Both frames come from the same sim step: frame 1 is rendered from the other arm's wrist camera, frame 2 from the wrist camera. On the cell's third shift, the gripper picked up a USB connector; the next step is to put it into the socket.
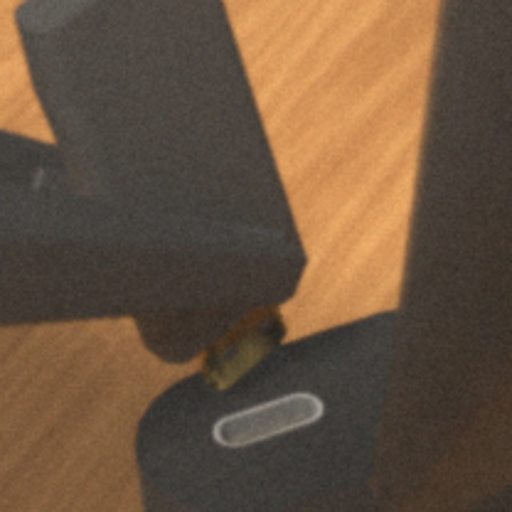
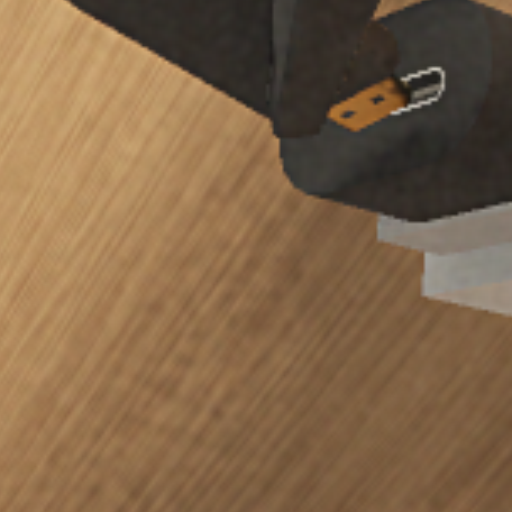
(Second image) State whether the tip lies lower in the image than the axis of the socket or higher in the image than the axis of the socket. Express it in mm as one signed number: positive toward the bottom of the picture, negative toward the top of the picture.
+2.7
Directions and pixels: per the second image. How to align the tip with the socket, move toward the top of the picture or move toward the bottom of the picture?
Up
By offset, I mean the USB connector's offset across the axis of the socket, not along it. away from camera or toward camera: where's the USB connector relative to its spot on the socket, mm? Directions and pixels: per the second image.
toward camera, 1.4 mm
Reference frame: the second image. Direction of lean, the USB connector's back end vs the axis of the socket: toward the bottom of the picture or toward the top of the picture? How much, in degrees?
Up, 10°
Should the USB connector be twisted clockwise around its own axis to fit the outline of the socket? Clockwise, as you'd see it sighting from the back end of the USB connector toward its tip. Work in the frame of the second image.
Yes
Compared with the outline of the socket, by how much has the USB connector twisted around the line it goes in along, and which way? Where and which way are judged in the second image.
Anticlockwise, 17°.
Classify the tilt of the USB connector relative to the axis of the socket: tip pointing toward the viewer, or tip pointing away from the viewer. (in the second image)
Away
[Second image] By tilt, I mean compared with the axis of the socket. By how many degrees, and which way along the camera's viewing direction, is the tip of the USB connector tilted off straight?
10° away from the camera
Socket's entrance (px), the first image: (268, 420)
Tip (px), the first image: (248, 357)
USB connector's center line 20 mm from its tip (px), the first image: (184, 188)
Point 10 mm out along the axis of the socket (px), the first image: (260, 324)
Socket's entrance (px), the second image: (413, 91)
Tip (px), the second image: (380, 108)
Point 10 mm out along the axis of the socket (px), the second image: (338, 65)
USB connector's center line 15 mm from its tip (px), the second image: (286, 48)
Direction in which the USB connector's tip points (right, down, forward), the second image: [0.67, 0.39, 0.62]
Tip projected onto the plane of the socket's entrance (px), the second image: (413, 119)
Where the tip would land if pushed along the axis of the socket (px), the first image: (251, 398)
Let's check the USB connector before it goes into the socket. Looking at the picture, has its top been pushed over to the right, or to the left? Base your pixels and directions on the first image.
Left
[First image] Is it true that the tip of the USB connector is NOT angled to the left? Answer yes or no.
yes
